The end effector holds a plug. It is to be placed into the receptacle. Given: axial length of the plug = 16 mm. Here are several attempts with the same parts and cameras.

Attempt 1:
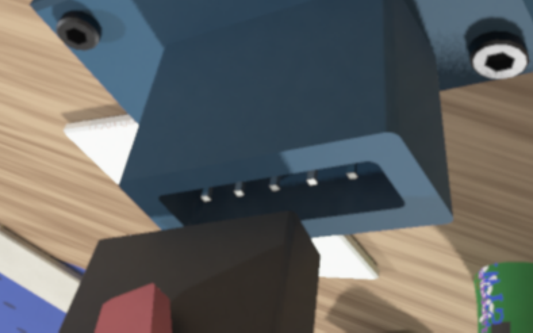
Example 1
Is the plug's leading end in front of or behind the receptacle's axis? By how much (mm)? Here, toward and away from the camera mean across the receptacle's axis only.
6.8 mm behind

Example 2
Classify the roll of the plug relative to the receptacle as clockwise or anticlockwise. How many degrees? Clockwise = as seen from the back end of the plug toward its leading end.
2° clockwise

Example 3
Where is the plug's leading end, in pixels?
(203,246)

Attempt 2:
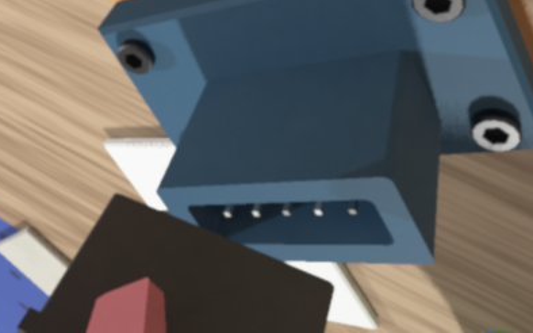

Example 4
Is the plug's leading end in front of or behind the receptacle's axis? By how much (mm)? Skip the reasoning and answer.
5.8 mm in front

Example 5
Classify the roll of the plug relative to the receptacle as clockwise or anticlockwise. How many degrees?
31° clockwise

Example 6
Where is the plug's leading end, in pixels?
(216,253)

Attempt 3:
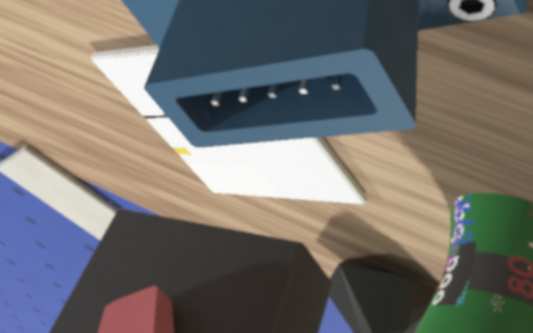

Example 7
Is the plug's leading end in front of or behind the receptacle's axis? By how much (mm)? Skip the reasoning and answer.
0.8 mm in front

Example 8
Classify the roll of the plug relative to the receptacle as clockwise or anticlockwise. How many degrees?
0°

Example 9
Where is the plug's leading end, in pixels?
(215,241)

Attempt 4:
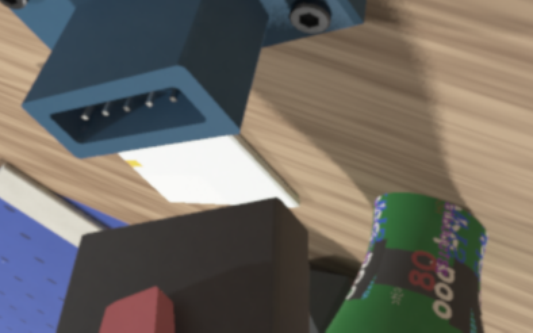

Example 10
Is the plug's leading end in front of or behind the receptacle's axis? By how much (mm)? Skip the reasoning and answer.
12.8 mm in front

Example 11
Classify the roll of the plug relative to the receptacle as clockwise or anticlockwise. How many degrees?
4° clockwise

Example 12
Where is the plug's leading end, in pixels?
(188,231)

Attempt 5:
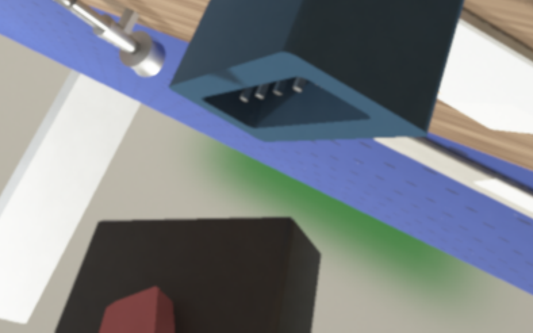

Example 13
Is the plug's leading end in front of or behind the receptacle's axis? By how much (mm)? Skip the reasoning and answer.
8.5 mm behind

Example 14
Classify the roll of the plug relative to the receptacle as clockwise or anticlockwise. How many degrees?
29° clockwise

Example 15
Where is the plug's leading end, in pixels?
(201,235)

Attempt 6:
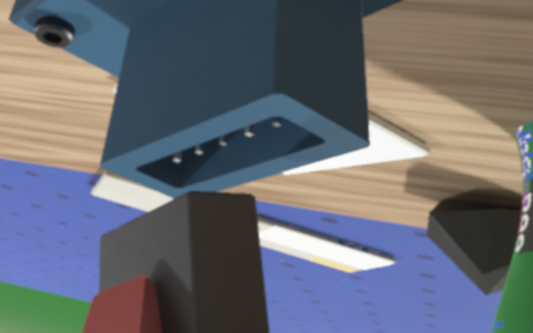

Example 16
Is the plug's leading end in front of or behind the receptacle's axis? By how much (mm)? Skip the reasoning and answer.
4.3 mm in front

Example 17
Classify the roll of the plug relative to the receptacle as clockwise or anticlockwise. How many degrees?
15° anticlockwise

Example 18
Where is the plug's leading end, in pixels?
(168,216)

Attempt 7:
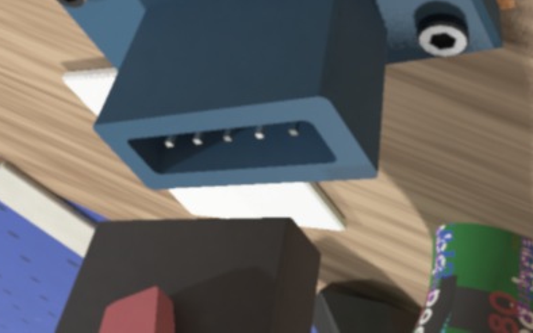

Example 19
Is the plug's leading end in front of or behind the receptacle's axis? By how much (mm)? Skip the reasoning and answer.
0.0 mm

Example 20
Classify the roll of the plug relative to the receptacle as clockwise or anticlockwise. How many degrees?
0°

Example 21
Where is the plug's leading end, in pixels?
(201,235)

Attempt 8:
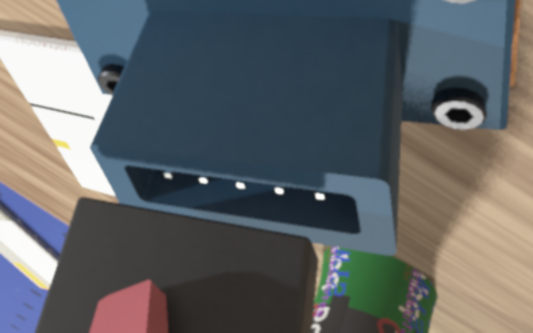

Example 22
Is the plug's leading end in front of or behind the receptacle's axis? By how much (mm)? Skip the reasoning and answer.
0.7 mm in front

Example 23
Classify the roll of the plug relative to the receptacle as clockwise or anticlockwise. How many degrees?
2° clockwise

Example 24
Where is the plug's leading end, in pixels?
(194,225)
